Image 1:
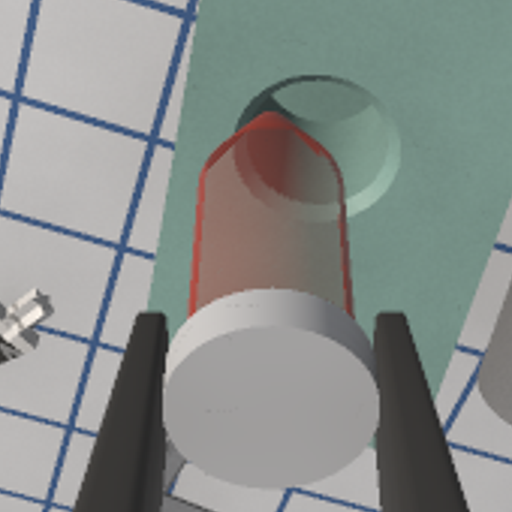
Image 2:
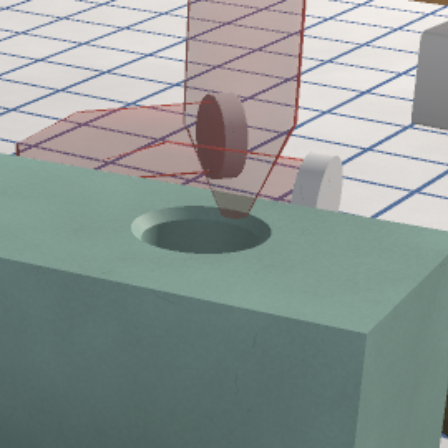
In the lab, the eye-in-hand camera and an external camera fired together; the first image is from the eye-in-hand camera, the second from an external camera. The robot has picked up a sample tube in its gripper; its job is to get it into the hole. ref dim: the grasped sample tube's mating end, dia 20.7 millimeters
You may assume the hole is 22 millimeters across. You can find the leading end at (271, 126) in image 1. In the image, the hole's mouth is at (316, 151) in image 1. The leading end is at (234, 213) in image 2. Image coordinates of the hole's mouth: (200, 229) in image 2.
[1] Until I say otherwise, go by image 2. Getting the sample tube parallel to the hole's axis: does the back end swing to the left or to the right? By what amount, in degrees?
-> 1° right

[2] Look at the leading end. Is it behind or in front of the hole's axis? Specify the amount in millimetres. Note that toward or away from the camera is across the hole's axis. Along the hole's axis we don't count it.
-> 5.9 mm behind

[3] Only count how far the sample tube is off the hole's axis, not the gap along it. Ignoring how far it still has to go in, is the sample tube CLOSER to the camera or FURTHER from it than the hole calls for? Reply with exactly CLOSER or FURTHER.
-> FURTHER

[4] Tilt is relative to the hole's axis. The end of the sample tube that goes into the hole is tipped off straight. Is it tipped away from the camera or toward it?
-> away

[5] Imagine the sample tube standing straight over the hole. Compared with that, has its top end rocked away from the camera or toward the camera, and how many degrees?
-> Toward the camera, 4 degrees.

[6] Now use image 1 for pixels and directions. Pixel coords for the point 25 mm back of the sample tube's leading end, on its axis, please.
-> (271, 217)

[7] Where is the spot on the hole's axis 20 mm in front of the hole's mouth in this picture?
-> (309, 222)

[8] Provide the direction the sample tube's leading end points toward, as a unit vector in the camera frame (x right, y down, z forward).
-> [0.00, -0.64, 0.77]

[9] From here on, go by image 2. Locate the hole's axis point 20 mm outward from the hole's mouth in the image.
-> (207, 125)

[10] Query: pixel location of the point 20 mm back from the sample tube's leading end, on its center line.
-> (240, 112)

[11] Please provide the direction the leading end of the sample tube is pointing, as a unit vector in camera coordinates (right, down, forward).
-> [0.05, 0.86, 0.51]

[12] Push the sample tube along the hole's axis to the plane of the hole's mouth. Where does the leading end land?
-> (233, 219)

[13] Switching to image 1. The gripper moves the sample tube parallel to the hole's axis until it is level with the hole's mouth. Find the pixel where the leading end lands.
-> (271, 122)
